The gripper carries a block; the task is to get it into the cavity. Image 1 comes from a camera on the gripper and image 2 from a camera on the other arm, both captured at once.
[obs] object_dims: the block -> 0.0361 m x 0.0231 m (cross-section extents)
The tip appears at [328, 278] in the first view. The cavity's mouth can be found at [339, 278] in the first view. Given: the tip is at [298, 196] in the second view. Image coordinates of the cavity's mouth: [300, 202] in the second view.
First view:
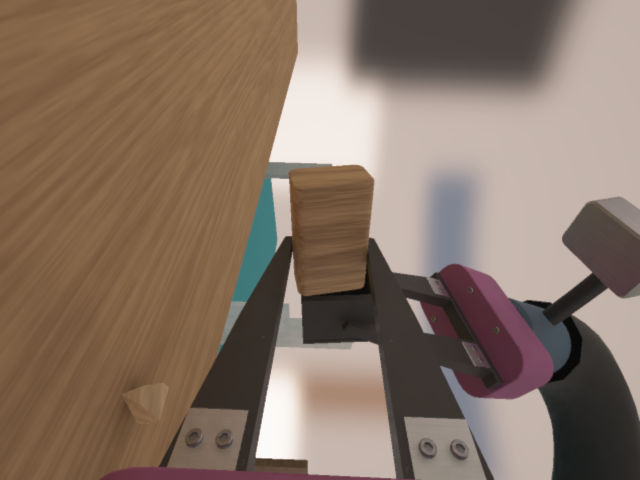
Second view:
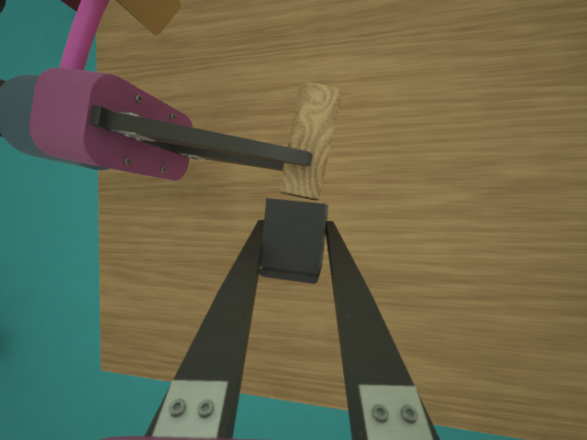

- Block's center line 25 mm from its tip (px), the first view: [329, 240]
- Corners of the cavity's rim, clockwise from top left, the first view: [306, 265], [368, 263], [376, 294], [307, 296]
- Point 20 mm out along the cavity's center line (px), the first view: [341, 252]
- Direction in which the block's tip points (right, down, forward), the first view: [0.00, 0.84, 0.55]
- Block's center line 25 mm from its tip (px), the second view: [307, 155]
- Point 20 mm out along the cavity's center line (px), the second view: [304, 167]
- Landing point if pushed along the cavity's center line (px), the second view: [297, 202]
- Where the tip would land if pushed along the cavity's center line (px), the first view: [328, 282]

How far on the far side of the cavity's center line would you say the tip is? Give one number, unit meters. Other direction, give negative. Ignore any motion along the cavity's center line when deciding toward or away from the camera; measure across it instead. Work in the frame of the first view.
-0.0035

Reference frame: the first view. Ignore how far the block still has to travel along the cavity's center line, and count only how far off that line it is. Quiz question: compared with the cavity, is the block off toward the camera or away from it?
Toward it

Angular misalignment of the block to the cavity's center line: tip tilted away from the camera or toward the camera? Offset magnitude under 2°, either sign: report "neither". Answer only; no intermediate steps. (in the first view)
Toward

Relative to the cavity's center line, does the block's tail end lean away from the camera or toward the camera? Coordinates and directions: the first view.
Away

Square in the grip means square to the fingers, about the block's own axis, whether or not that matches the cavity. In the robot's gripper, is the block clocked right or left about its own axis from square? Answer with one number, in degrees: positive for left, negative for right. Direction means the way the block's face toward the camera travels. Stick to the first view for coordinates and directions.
-14

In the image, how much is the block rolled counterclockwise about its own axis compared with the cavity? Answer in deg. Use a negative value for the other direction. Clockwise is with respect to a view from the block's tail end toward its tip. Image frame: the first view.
9

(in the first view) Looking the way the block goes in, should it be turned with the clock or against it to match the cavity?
With it

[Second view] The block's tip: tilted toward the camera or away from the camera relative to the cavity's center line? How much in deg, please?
1° away

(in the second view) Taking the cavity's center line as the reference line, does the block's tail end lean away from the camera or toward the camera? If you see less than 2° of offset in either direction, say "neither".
neither
